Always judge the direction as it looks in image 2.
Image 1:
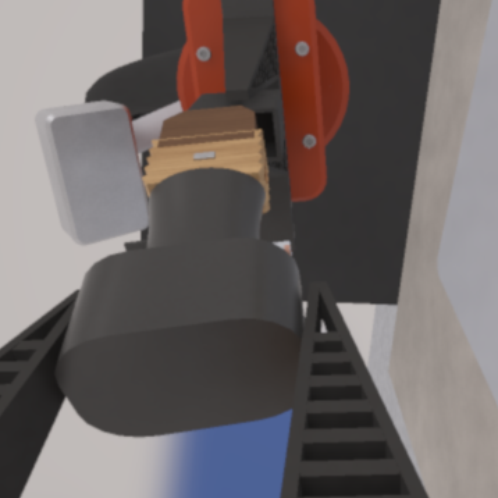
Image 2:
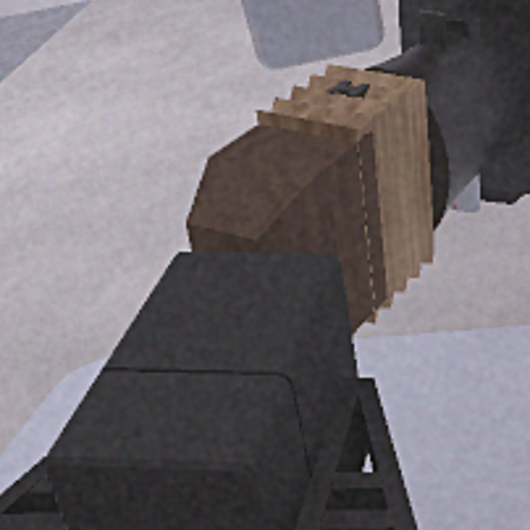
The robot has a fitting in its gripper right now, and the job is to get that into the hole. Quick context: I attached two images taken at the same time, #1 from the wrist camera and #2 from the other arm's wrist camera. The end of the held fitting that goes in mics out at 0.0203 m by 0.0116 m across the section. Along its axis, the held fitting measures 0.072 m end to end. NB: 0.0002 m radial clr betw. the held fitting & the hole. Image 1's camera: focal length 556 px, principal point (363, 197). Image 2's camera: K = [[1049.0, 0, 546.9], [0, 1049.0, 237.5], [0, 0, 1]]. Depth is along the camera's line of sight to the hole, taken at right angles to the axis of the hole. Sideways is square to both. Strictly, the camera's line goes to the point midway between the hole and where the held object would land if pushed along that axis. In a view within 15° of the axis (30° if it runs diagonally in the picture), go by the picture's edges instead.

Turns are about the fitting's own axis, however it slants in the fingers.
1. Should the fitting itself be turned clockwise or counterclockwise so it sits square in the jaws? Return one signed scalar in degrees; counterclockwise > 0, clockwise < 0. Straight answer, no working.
-1
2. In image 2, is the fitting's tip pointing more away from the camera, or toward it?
toward
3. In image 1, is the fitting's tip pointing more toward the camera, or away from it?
away
